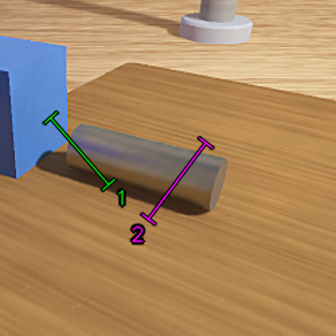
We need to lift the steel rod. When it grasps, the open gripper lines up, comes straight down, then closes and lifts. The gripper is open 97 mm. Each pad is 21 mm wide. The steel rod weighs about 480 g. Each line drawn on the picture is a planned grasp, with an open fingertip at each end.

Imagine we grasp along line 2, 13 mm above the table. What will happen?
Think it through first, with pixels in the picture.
Open fingertips: (148, 219) and (205, 142)
Way in: clear.
The fingers overlap it by 16 mm from their tips.
Width at the pads: 29 mm
Once gripped, the pads press on it head-on.
Weight: about 480 g
Center of mass: (143, 164), 23 mm horizontally from the middle of where it's gripped
The pads can hold that.
Answer: It's held firmly, and lifts cleanly.
